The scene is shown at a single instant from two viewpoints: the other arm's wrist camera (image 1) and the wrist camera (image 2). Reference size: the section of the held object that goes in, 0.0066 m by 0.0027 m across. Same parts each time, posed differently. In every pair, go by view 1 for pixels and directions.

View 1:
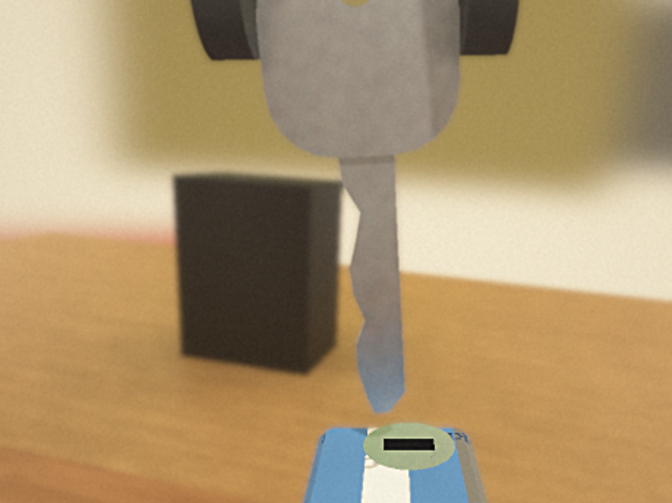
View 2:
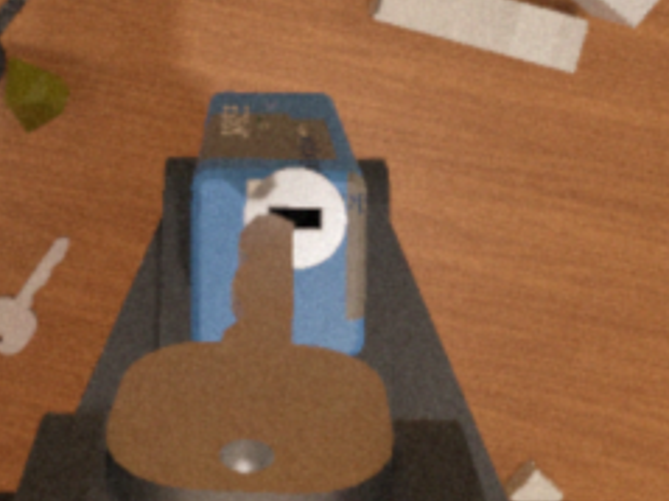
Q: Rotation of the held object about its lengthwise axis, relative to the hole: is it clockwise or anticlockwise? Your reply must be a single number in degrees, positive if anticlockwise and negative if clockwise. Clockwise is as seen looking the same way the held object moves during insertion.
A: 0

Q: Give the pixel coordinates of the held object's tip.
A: x=381, y=407

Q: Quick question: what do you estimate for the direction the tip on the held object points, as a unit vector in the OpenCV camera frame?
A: [0.05, 0.94, 0.32]

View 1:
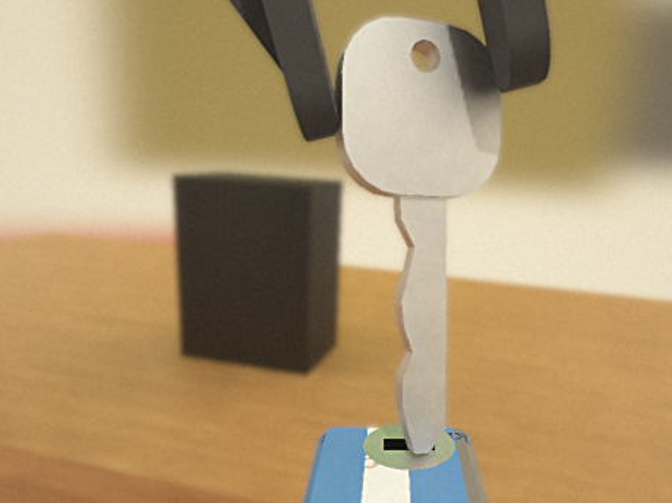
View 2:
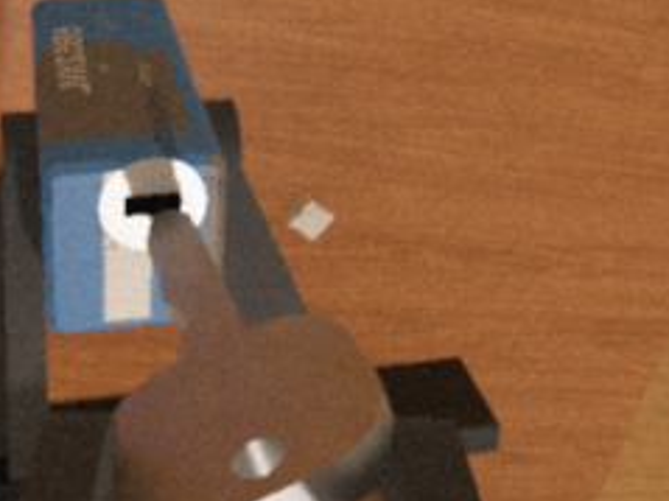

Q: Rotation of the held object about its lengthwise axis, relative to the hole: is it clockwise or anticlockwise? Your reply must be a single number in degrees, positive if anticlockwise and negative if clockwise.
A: 20

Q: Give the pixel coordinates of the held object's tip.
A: x=418, y=450

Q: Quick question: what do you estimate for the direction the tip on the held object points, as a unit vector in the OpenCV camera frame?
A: [0.00, 1.00, 0.06]

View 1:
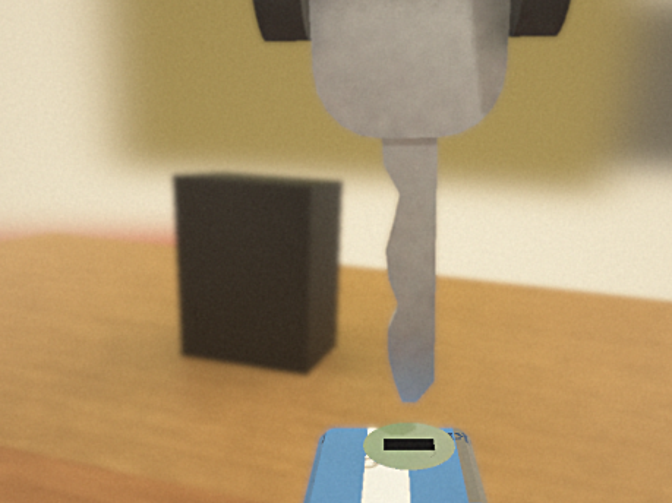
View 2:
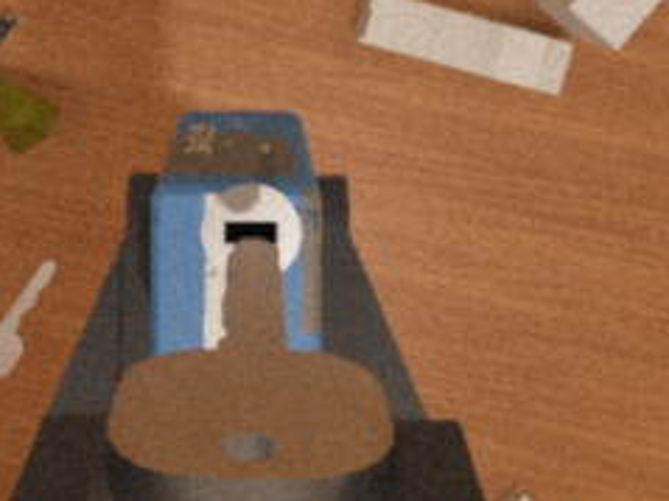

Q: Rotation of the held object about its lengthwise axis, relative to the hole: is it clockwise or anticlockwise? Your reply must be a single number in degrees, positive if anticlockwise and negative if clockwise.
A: 0

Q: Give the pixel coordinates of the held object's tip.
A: x=408, y=398

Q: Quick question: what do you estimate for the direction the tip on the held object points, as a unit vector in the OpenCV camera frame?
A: [0.01, 0.96, 0.28]

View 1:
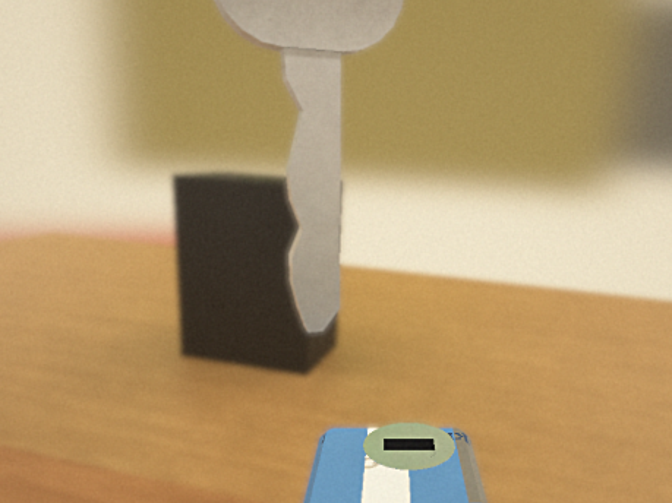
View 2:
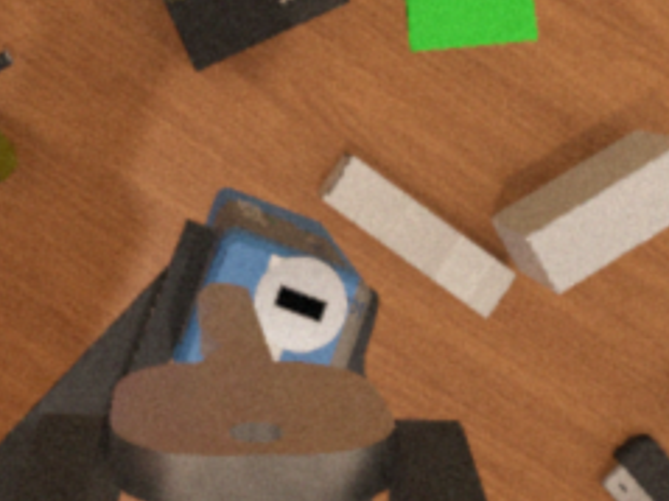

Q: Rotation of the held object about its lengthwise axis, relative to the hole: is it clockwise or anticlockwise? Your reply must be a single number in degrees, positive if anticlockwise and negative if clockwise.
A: 20

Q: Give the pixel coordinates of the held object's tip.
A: x=313, y=329

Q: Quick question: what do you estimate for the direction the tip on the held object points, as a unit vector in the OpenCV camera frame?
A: [-0.02, 0.96, 0.28]

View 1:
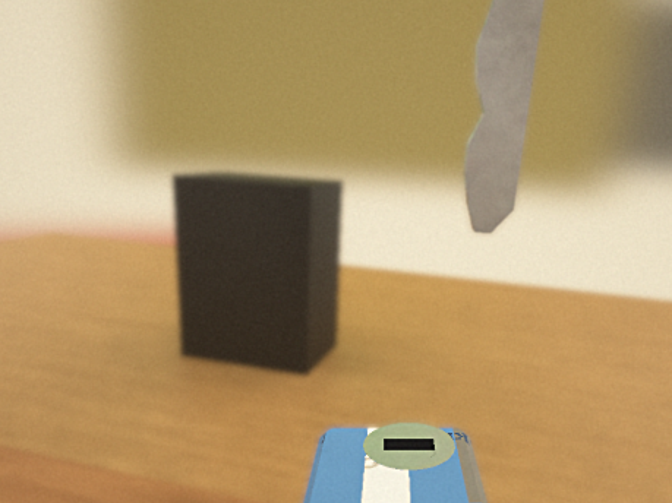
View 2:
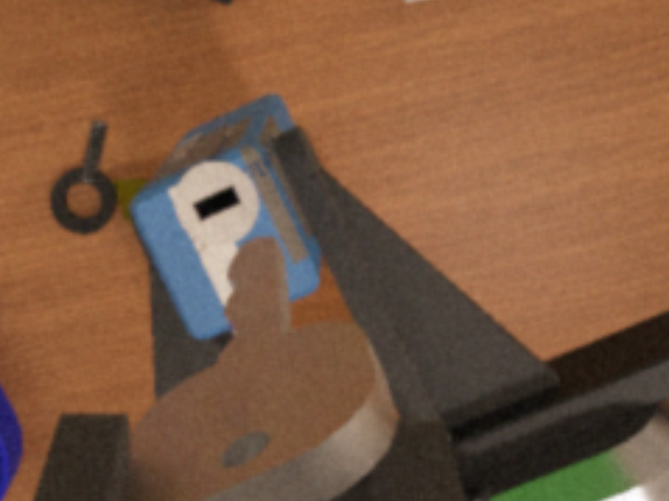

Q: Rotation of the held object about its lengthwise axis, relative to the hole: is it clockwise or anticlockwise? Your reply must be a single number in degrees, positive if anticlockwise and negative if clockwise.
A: -1

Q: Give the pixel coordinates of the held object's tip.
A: x=481, y=231

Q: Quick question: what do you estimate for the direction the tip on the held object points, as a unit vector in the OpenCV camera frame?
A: [-0.06, 0.94, 0.33]
